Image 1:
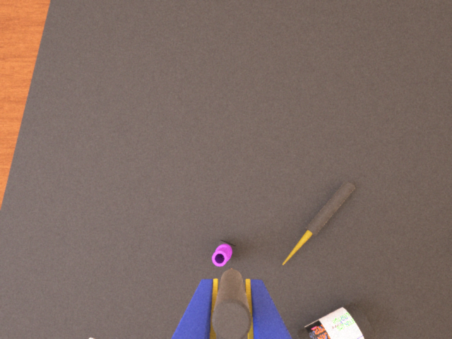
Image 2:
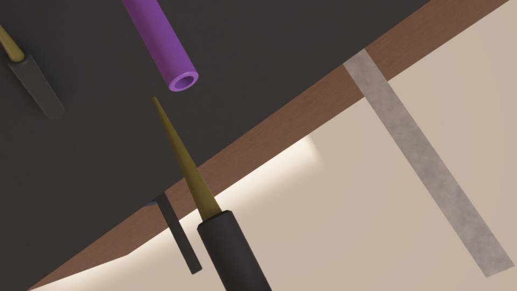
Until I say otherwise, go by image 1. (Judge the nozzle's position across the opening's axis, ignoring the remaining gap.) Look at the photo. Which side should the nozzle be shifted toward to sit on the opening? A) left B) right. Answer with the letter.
A
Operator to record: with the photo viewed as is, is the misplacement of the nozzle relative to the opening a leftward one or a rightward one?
Rightward
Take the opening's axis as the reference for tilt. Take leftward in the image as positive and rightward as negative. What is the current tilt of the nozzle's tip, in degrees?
2°
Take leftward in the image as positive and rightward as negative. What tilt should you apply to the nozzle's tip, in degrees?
-2°
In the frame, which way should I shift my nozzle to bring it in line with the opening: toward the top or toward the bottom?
top
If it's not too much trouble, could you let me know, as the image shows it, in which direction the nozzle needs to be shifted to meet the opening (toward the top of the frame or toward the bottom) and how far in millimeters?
Toward the top of the frame, 8 mm
